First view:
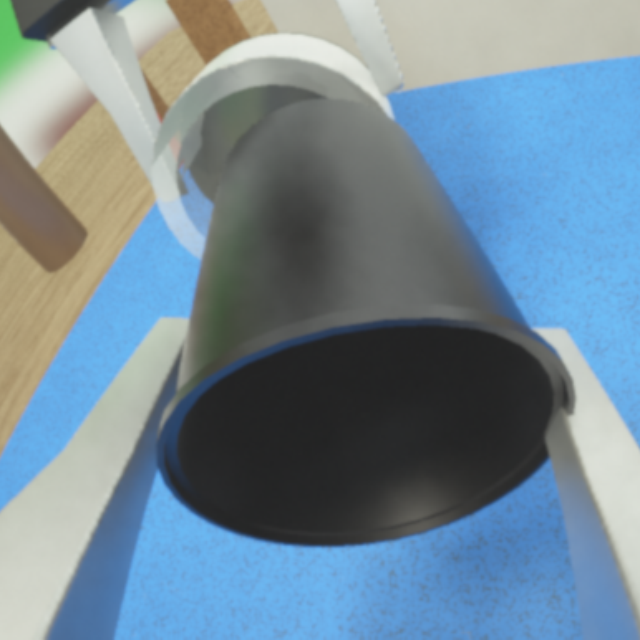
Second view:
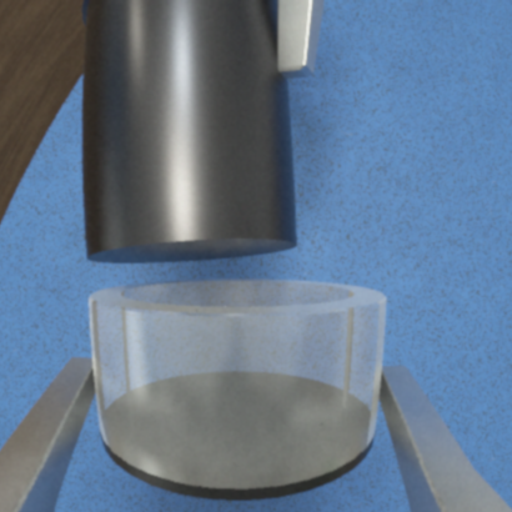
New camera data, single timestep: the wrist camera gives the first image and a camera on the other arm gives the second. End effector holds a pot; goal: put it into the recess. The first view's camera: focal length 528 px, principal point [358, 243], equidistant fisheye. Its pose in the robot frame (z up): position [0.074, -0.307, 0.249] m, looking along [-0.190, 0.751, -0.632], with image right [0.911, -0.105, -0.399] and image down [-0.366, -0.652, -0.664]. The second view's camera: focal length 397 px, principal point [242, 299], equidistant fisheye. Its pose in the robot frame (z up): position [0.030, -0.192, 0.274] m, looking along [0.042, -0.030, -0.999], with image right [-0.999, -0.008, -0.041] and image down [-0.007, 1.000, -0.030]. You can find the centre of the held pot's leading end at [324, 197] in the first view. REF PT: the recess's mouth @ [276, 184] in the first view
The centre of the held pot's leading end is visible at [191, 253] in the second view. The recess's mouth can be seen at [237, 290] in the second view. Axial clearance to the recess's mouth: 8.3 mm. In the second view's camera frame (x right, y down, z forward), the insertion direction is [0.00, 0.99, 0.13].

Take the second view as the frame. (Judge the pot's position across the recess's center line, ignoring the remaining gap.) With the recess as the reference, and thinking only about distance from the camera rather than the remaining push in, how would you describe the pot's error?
Further from the camera than the target
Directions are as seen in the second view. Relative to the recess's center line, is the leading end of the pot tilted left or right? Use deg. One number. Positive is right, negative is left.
3
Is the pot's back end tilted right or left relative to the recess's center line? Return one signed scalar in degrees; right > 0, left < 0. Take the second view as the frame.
-3
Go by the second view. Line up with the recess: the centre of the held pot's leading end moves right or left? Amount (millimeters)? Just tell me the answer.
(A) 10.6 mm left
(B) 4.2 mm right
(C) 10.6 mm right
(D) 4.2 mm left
C
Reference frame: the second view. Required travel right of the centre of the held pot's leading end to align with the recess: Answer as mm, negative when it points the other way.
10.6
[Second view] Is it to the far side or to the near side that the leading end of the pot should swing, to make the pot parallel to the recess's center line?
far side
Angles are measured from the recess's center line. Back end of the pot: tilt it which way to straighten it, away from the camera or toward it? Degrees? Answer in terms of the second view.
Toward the camera, 6°
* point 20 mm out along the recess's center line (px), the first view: [268, 224]
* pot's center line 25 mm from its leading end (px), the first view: [335, 261]
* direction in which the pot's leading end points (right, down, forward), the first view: [-0.14, -0.58, 0.80]
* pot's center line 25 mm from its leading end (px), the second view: [187, 154]
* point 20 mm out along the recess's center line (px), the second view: [237, 201]
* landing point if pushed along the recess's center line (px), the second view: [192, 287]
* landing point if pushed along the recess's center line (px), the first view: [324, 182]
